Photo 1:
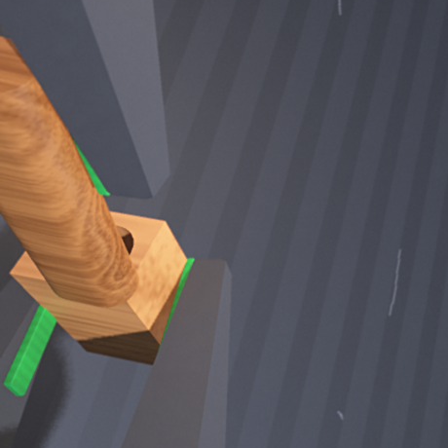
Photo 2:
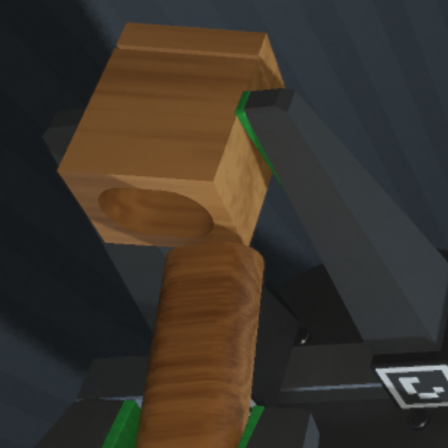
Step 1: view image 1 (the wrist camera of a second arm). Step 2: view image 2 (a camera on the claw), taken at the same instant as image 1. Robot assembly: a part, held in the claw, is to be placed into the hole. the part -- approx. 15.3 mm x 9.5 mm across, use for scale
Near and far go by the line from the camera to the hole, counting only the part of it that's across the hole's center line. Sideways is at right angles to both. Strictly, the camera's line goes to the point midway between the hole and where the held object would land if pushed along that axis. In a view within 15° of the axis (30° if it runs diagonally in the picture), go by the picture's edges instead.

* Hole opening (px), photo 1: [89, 246]
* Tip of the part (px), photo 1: [95, 281]
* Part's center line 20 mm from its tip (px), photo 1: [60, 218]
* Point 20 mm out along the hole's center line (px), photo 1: [38, 179]
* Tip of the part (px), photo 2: [215, 261]
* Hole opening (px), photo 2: [156, 213]
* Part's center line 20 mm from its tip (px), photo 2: [201, 364]
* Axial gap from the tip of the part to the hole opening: 2.7 mm
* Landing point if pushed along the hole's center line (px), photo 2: [219, 248]
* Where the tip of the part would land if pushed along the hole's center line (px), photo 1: [101, 288]

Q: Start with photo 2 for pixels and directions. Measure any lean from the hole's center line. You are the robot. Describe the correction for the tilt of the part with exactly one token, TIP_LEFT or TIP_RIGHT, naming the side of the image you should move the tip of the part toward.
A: TIP_RIGHT

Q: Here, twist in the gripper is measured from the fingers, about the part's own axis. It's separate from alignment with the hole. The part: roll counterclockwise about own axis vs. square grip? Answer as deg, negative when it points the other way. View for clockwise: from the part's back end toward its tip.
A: 0

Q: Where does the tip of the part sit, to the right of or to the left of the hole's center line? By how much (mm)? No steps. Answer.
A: 10.4 mm right

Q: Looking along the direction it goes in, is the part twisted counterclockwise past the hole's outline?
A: Yes.

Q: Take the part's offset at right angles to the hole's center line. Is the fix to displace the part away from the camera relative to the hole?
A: No

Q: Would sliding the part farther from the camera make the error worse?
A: Yes

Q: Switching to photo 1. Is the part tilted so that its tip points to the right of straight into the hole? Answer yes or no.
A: no

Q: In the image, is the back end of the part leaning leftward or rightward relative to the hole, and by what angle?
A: Rightward, 5°
